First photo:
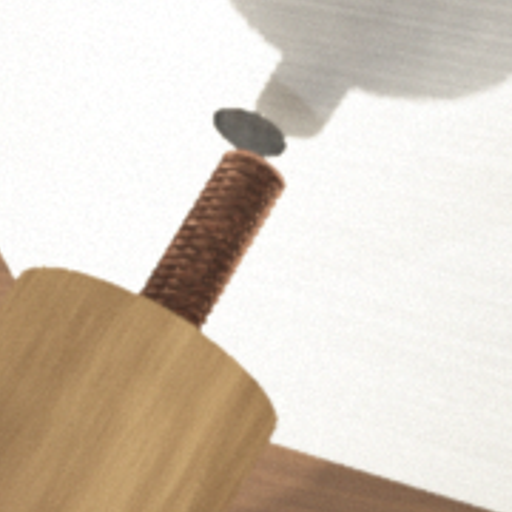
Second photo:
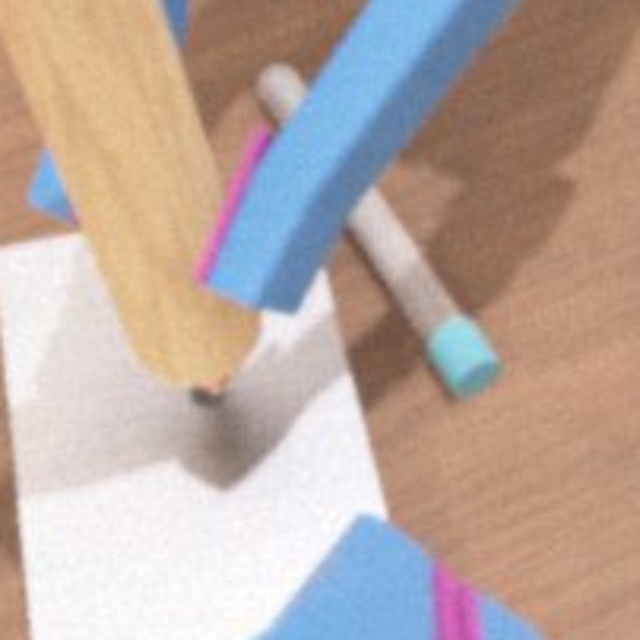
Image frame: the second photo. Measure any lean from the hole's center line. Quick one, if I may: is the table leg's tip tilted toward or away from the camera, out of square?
Away
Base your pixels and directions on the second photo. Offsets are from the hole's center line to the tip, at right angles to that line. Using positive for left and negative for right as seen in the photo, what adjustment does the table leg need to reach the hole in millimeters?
+2.1 mm
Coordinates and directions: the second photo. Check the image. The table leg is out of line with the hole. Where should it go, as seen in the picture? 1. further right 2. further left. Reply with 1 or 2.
2
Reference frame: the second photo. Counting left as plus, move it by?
2.1 mm
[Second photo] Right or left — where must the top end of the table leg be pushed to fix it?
It must be pushed to the right.
